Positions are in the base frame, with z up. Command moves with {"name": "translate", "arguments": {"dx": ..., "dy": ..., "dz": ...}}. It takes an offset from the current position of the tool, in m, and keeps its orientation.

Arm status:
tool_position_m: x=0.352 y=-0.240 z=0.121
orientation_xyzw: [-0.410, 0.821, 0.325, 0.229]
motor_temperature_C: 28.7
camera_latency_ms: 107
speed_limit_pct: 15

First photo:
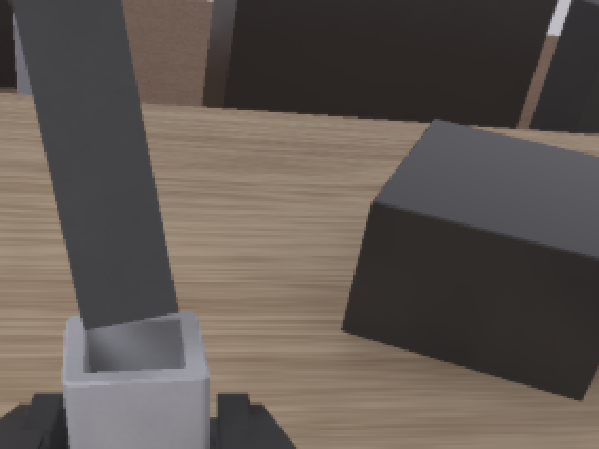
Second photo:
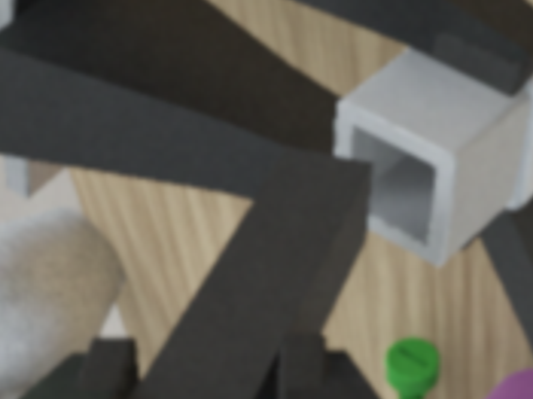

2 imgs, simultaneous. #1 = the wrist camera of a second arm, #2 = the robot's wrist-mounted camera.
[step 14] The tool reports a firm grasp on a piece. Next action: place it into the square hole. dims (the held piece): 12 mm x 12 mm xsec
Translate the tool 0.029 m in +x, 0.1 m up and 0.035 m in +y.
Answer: {"name": "translate", "arguments": {"dx": 0.029, "dy": 0.035, "dz": 0.100}}
